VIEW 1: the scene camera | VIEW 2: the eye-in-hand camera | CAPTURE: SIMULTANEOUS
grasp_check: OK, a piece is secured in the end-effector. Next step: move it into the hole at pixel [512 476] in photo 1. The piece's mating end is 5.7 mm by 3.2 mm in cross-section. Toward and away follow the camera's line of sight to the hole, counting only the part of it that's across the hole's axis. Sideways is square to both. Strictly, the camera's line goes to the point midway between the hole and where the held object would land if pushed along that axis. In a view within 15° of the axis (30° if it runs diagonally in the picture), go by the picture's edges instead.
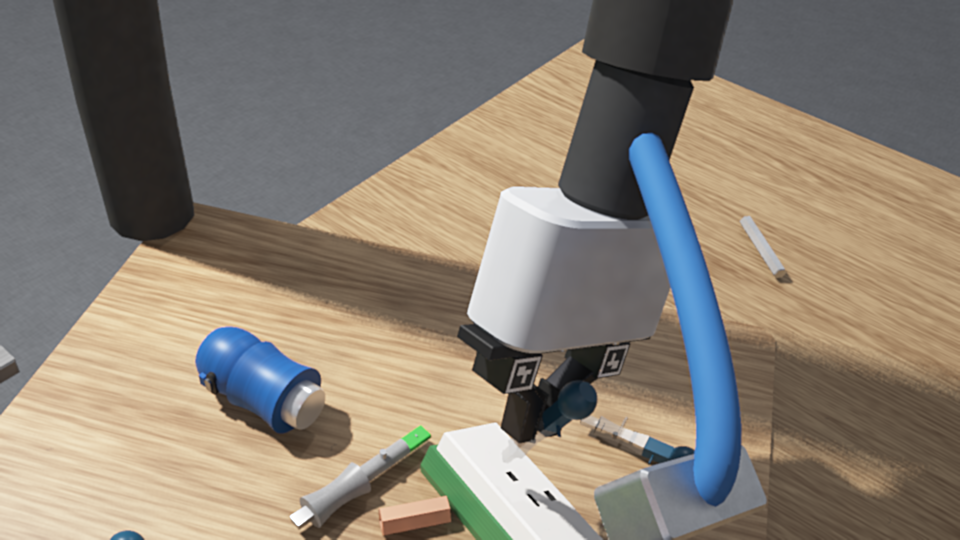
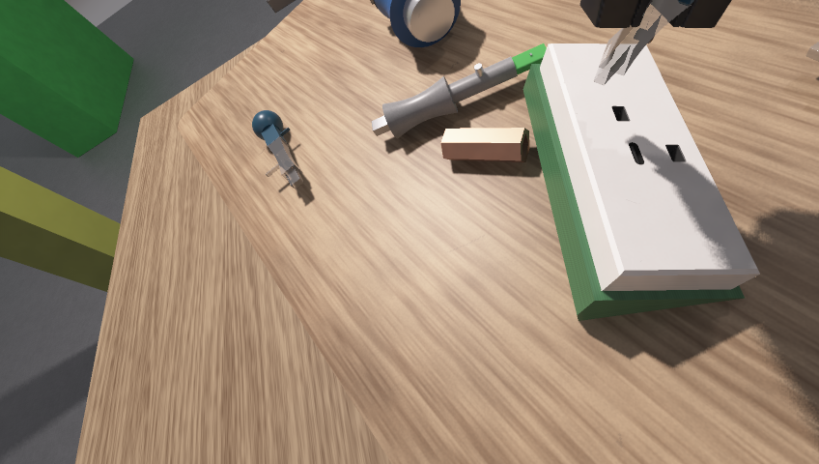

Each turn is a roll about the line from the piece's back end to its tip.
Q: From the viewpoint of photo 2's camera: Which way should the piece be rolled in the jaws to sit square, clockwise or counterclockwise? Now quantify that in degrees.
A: counterclockwise, 22°
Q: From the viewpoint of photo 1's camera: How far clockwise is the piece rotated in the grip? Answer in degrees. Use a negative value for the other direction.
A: 22
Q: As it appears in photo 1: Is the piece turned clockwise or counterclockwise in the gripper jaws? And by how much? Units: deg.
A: clockwise, 22°
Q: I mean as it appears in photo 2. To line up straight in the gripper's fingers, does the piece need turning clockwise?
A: no
